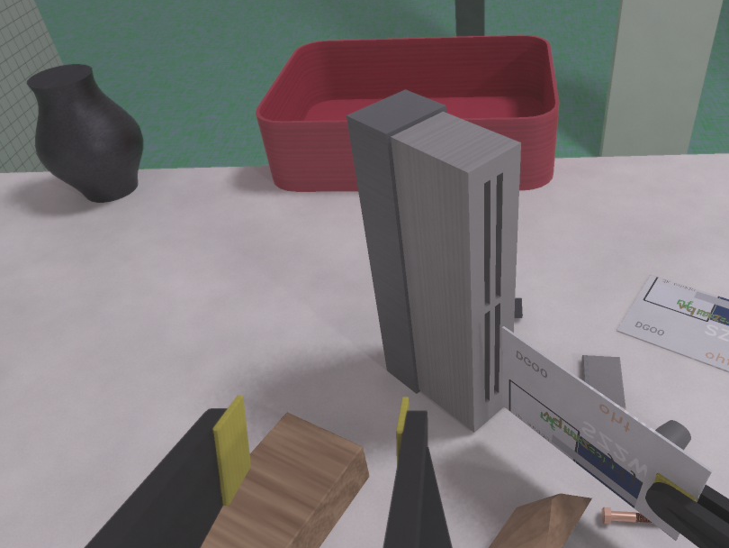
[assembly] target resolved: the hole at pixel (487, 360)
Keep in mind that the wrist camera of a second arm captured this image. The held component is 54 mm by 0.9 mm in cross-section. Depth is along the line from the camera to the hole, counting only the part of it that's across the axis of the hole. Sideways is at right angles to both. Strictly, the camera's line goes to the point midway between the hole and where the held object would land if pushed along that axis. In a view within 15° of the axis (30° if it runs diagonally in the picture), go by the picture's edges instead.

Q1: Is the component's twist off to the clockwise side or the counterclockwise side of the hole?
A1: counterclockwise
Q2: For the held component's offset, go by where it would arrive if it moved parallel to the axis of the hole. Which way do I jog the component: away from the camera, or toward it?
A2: away
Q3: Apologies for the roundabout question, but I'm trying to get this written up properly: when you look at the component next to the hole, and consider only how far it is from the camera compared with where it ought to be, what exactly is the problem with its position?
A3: It's too close to the camera
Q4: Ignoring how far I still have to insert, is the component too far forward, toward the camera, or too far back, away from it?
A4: It's too far forward.
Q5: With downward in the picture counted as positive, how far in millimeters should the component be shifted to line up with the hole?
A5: +0.8 mm
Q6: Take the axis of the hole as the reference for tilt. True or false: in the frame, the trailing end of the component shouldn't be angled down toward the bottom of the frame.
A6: True
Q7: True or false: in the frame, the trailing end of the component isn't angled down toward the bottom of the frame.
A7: False
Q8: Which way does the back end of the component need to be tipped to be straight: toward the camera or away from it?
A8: The back end needs to be tipped toward the camera.
